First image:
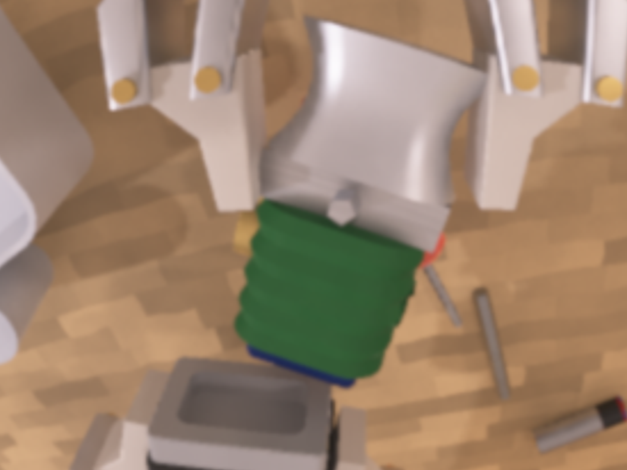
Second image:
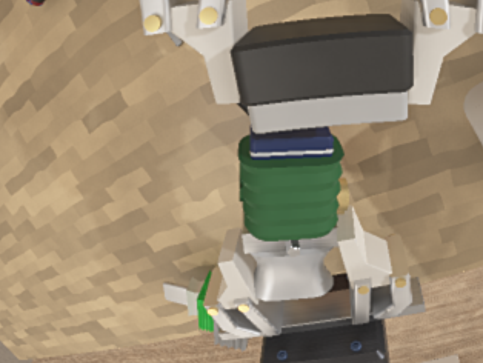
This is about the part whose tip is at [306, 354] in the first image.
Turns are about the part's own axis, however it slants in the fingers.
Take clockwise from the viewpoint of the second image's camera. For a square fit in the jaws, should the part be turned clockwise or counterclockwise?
Clockwise

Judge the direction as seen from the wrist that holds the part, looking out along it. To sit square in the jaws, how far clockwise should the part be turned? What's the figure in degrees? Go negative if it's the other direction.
-9.7

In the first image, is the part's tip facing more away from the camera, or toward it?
Away

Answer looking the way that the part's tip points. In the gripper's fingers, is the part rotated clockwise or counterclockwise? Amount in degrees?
9.7° clockwise

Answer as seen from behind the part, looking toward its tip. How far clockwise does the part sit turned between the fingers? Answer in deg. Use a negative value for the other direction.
+9.7
